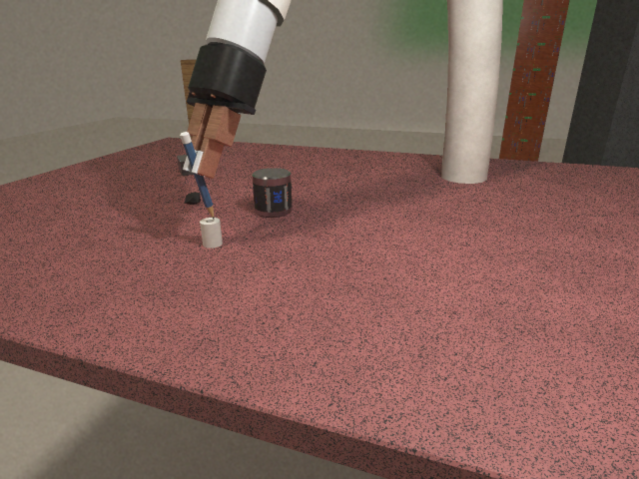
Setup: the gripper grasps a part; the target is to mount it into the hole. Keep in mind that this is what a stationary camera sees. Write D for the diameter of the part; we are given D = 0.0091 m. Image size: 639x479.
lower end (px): x=214, y=219
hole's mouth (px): x=209, y=220
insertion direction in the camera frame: [0.01, 0.91, 0.42]
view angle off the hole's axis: 70°
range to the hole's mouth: 52.5 cm
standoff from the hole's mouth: 2.7 mm
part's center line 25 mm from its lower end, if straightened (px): x=211, y=199
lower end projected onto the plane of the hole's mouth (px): x=214, y=222
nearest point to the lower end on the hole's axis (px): x=209, y=218
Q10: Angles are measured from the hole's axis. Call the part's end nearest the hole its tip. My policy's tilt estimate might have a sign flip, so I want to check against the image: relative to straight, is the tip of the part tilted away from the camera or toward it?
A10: The tip is tilted away from the camera.
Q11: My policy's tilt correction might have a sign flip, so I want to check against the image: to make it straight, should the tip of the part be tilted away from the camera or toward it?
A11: The tip should be tilted toward the camera.
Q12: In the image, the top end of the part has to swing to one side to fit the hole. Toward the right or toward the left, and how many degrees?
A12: Toward the right, 11°
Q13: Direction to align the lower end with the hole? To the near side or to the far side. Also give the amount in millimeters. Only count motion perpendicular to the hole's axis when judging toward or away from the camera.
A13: Can't tell exactly from this view: somewhere between 3.0 mm to the far side and 17.0 mm to the far side. I'd look again from closer, or from another side.
